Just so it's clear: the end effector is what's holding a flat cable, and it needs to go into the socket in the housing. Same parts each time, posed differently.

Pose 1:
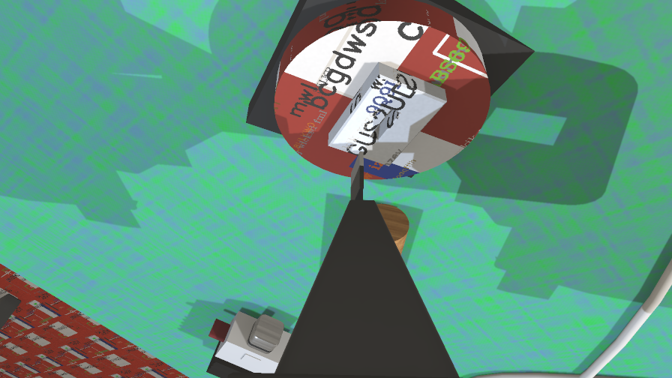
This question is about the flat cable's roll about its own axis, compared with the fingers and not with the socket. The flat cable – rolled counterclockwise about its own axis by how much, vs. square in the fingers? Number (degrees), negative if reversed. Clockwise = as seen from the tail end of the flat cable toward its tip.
-13.2
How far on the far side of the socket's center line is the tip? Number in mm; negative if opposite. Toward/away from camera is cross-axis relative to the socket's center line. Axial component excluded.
+8.6

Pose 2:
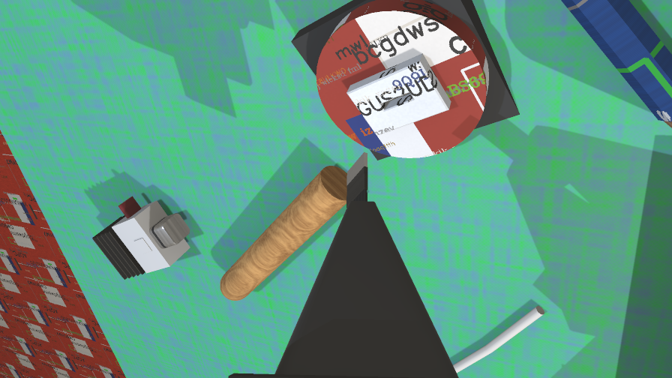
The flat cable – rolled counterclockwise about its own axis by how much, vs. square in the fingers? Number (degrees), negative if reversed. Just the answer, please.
-27.5
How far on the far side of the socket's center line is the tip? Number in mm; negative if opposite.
-2.8

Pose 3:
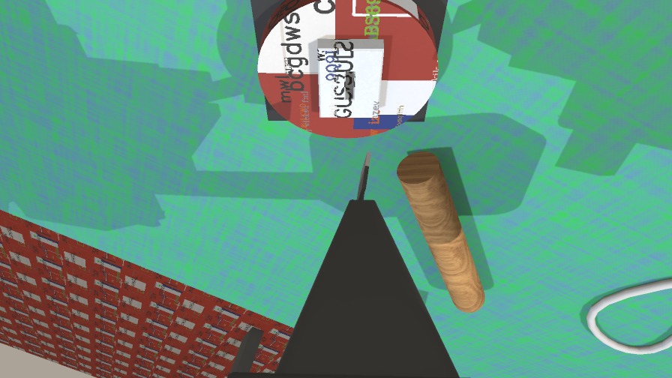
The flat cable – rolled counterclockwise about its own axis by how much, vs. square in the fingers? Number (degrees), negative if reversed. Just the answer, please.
-9.0

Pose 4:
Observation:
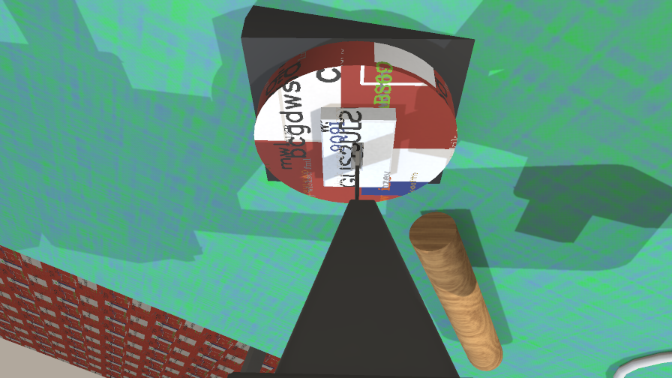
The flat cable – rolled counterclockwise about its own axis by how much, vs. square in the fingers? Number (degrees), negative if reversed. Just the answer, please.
0.0
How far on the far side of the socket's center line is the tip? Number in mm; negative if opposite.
0.0

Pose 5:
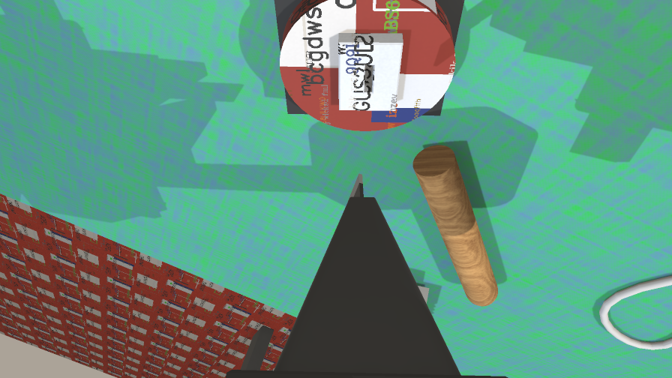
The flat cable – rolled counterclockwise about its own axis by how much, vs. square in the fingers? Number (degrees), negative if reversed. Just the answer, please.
-18.0
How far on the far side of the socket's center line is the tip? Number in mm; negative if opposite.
+6.1

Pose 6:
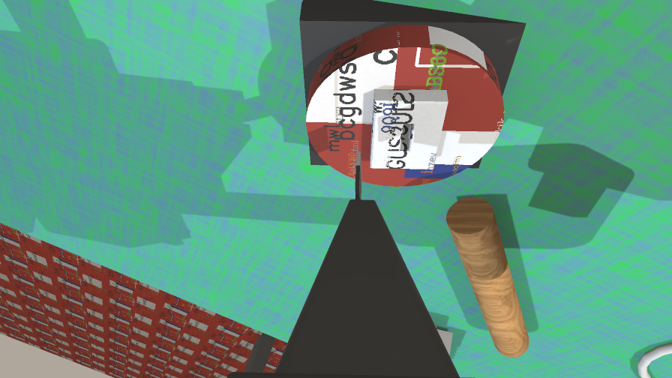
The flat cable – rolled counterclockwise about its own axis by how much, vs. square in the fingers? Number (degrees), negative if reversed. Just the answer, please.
+3.9
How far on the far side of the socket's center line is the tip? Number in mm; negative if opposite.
-1.1

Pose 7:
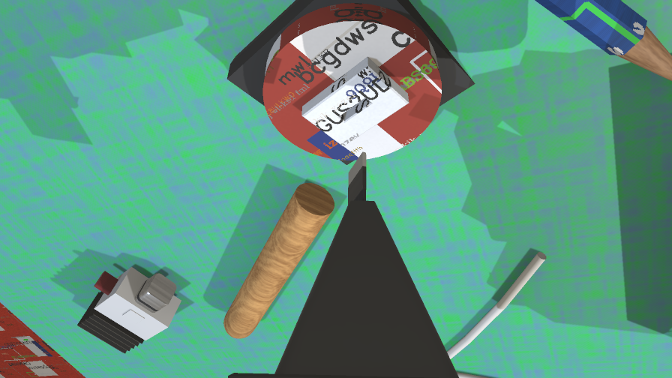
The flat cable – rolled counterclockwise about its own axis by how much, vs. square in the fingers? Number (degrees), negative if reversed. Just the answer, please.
-22.5
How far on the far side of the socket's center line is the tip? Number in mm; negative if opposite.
-3.9

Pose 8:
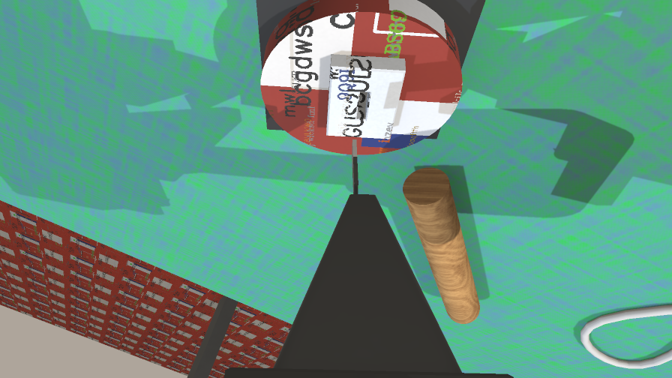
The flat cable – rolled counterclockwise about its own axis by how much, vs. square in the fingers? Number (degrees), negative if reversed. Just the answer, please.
+0.4
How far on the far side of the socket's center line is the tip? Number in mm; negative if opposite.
-0.3
